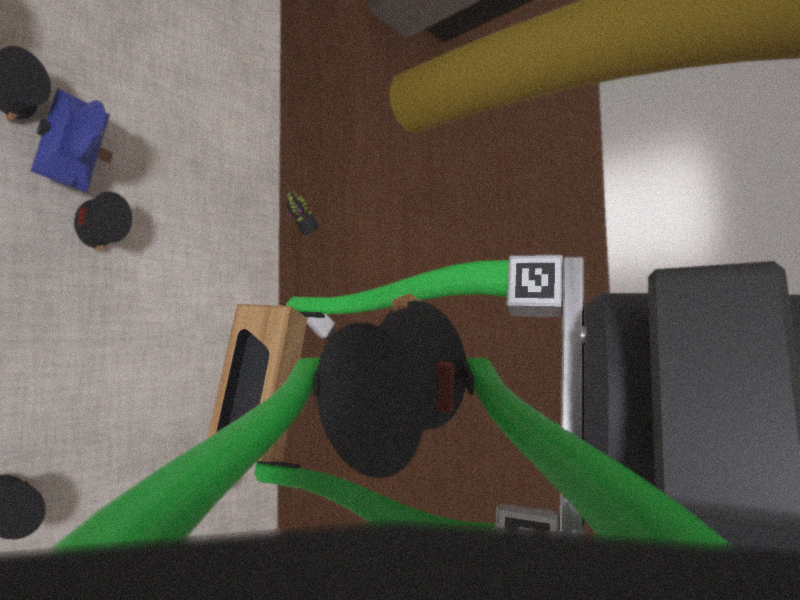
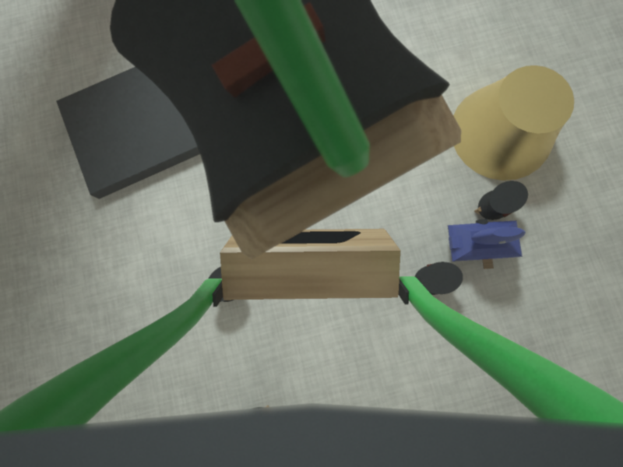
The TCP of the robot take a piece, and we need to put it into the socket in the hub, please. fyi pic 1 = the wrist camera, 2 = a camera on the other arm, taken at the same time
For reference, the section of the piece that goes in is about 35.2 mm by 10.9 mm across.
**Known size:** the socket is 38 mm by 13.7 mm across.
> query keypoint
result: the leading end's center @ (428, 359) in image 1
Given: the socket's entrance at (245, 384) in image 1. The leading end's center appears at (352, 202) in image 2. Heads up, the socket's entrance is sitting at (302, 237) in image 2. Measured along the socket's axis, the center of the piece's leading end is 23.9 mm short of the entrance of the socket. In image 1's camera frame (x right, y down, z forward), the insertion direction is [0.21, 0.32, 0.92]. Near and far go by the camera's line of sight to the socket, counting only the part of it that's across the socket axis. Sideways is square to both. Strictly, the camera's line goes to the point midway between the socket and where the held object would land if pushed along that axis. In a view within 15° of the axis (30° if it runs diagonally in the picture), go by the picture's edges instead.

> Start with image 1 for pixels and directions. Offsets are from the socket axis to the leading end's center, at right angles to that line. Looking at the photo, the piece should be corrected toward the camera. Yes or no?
No
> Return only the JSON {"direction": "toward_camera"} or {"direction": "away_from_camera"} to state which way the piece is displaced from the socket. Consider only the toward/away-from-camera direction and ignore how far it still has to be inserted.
{"direction": "toward_camera"}
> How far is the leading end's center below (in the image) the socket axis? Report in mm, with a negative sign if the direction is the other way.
-30.7
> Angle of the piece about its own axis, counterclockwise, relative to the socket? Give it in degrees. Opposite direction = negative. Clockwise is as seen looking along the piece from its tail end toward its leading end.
-3
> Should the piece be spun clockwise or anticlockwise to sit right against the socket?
anticlockwise
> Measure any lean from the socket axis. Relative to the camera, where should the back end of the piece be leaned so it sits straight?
Toward the camera
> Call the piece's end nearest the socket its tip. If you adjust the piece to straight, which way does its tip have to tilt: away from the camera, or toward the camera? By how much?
Away from the camera, 3 degrees
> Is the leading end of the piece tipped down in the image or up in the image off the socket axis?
up
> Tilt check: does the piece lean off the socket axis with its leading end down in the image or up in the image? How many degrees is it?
up, 32°
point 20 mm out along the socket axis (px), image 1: (211, 373)
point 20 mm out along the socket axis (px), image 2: (301, 173)
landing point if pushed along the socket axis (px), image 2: (349, 362)
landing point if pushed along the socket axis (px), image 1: (440, 375)
